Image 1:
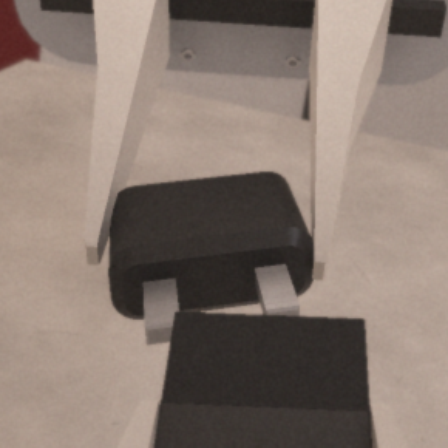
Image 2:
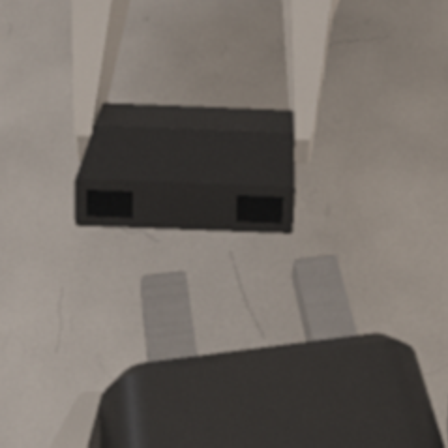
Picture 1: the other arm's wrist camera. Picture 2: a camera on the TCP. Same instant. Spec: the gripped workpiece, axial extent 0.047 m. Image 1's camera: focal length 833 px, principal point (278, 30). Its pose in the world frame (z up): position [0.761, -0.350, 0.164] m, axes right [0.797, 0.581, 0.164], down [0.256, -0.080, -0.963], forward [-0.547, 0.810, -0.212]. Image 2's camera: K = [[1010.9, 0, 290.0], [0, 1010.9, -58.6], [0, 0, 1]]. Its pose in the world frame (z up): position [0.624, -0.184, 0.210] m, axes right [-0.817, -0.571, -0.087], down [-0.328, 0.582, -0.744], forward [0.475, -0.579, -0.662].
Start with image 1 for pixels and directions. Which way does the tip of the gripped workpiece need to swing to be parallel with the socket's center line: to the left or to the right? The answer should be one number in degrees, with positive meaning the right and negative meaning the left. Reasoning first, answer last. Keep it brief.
Tip at (224, 326)
30 mm back along its center line: (208, 243)
If it were straight, that would be at (236, 202)
The difference has a component of 25.7 px to the left
At about 4.69 px/mm, that's 25.7 / 4.69 = 5.5 mm
Its back end leans asin(5.5 / 30) = 11° that way, so its tip points to the right
Answer: -11

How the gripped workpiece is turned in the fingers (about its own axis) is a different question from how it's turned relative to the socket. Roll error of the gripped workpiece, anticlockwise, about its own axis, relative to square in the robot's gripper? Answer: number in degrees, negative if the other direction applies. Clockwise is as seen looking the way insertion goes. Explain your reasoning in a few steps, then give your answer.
Across its tip, its midline runs from (145, 337) to (300, 316)
Square in the fingers, that would run from (145, 330) to (300, 323)
So it's rolled about 6° clockwise
Answer: -6

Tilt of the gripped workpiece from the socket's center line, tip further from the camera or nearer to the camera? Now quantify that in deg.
Nearer, 21°

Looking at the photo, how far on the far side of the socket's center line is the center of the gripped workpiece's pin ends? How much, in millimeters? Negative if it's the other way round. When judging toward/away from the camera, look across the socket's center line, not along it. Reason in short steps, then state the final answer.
Image 1: tip at (224, 326), socket at (269, 329)
Image 2: tip at (239, 270), socket at (184, 206)
Let g be the gap along the axis, d the offset away from image 1's camera, and s the offset to the right in image 1
s ≈ -8.0 mm
In image 1 it looks 0.0 mm out along the axis: 0.83 g - 0.56 d - 0.02 s = 0.0
In image 2 it looks 7.8 mm out along the axis: 0.54 g + 0.83 d + 0.14 s = 7.8
Solving: g = 4.9 mm, d = 7.6 mm
Answer: 7.6

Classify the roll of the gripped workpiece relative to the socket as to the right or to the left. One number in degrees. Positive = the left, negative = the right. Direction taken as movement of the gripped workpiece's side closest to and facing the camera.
1
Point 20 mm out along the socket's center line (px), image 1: (274, 237)
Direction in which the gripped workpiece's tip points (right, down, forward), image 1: [0.17, 0.26, -0.95]
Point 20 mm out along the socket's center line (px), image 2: (171, 293)
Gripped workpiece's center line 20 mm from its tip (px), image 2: (263, 404)
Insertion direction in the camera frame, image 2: [-0.01, -0.31, 0.95]
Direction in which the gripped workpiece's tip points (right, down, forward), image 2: [-0.20, -0.62, 0.76]
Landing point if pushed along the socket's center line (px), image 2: (240, 250)
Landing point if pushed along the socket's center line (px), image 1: (221, 351)
